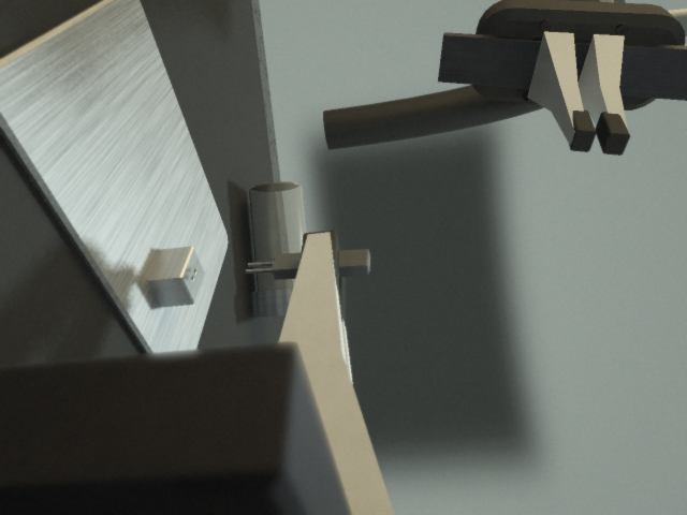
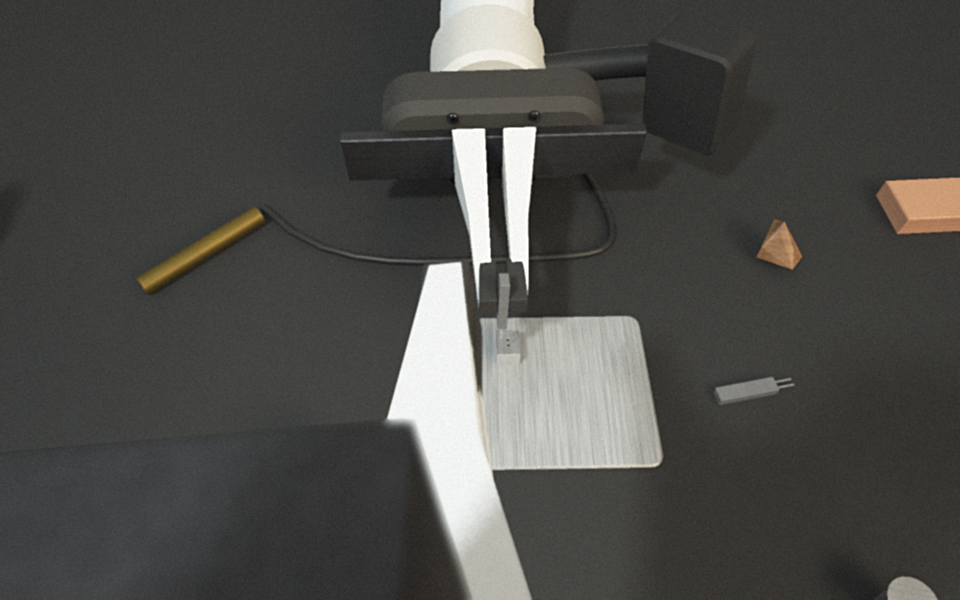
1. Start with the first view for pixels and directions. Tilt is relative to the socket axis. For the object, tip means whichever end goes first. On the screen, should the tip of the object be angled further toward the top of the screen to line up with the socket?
No
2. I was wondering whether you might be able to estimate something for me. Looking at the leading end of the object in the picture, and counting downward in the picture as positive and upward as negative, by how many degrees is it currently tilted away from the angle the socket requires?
-3°
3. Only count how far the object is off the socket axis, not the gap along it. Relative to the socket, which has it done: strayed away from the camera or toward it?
away
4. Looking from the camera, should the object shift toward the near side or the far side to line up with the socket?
Near side
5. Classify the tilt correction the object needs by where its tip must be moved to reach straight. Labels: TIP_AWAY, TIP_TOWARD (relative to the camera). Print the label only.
TIP_TOWARD
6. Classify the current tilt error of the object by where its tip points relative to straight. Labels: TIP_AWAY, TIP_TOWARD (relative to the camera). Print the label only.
TIP_AWAY
